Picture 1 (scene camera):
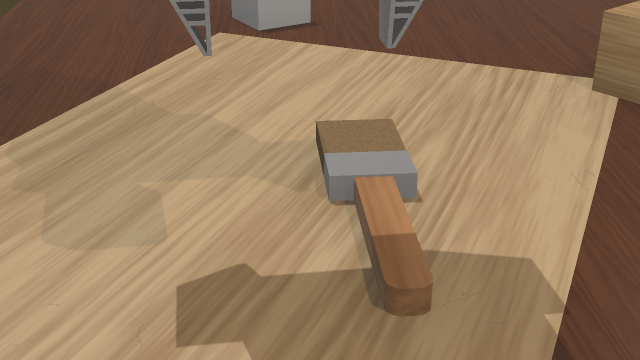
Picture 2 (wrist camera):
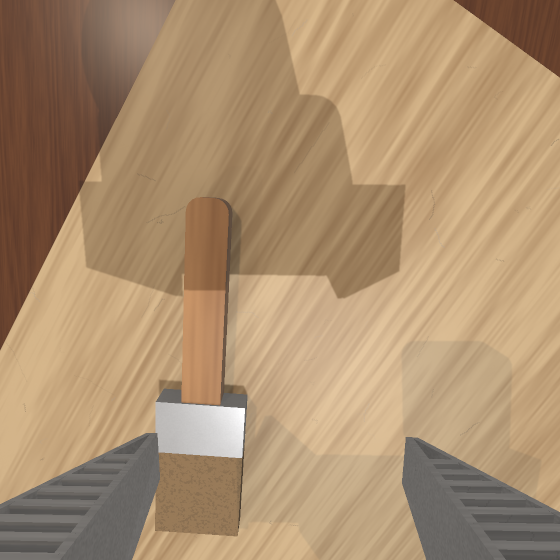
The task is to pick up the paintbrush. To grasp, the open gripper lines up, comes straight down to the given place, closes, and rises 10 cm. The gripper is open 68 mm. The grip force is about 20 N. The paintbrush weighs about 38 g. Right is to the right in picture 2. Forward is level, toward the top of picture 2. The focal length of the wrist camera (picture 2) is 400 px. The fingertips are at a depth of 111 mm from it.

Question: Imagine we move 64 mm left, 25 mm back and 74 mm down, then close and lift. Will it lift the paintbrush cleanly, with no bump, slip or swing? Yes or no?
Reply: No
